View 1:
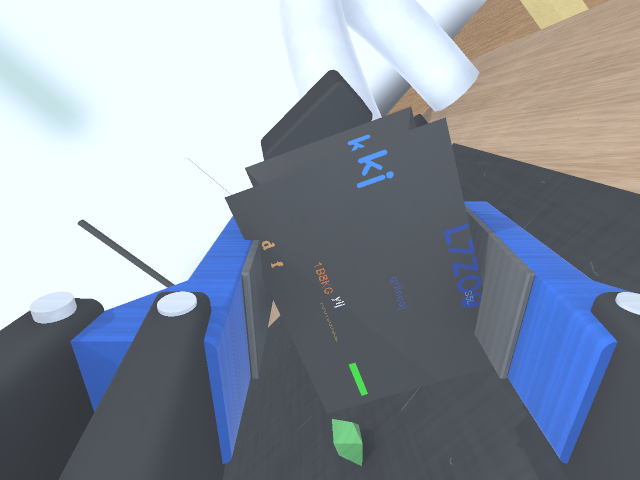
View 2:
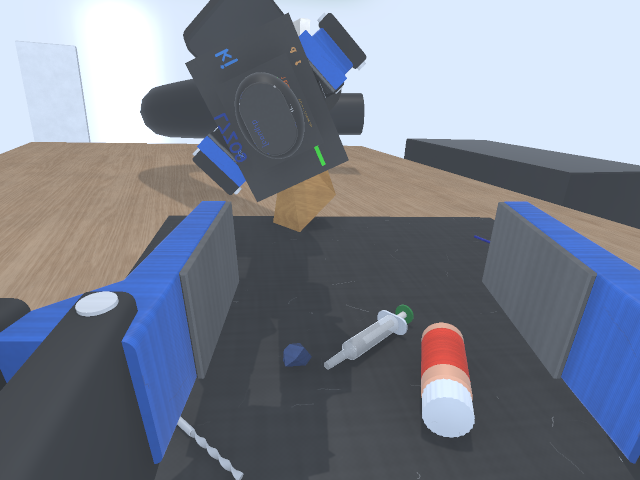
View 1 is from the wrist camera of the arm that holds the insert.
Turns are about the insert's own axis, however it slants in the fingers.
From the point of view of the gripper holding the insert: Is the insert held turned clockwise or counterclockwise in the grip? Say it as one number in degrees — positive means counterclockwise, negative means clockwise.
20

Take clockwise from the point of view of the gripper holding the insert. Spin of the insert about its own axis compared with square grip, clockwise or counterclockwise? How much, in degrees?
counterclockwise, 20 degrees

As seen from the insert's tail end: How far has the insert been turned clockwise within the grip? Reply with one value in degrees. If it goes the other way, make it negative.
-20
